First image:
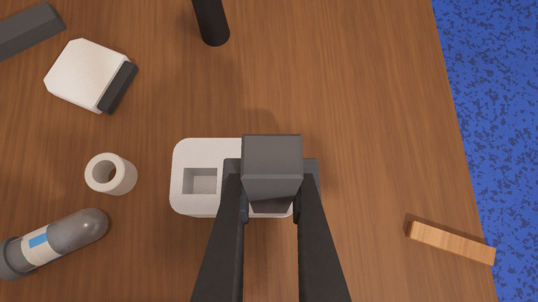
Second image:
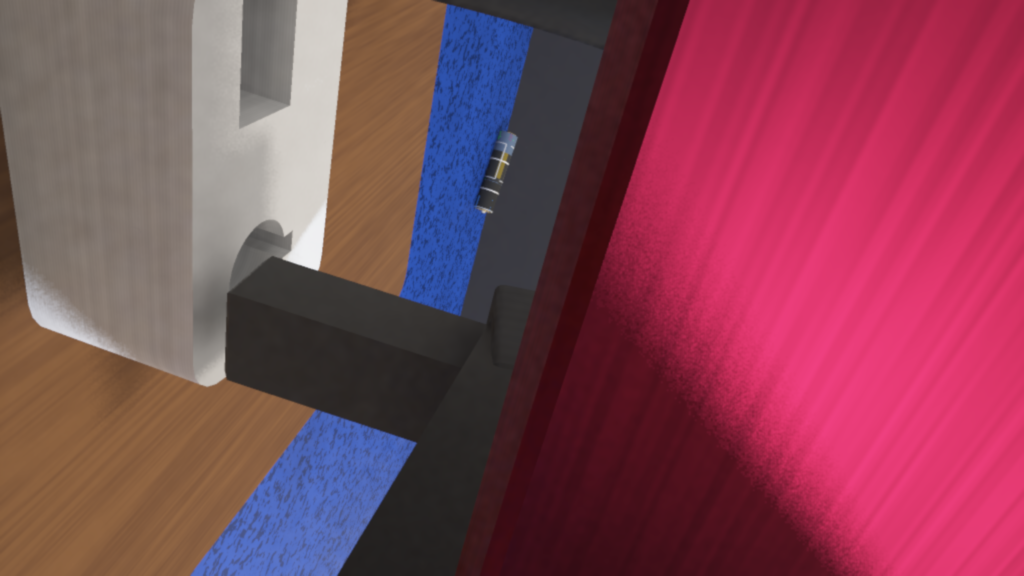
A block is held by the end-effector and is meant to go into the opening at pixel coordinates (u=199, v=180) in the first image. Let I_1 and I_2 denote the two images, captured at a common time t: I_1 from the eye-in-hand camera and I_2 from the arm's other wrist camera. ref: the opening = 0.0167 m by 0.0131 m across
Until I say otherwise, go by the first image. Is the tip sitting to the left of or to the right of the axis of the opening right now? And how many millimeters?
34 mm right
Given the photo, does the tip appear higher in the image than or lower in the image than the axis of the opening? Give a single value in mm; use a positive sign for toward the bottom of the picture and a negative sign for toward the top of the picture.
10
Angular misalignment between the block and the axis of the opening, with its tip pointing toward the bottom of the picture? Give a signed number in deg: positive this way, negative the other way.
3
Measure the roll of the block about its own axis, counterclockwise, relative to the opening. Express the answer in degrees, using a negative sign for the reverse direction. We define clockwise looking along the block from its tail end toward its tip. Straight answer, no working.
0
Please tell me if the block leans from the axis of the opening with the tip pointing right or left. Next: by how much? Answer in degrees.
0°
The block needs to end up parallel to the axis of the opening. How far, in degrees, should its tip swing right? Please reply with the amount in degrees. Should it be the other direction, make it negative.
0
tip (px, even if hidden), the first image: (270, 201)
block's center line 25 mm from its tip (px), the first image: (270, 191)
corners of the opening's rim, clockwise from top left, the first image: (183, 167), (217, 167), (216, 194), (181, 194)
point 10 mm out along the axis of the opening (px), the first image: (195, 177)
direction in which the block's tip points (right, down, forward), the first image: [-0.01, 0.29, 0.96]
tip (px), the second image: (244, 315)
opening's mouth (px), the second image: (269, 56)
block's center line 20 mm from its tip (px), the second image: (374, 357)
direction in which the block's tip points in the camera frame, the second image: [-0.95, -0.30, 0.05]
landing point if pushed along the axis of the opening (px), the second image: (218, 306)
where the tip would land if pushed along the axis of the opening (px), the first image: (270, 202)
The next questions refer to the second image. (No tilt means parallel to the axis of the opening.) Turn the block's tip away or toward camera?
away
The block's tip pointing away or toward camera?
toward
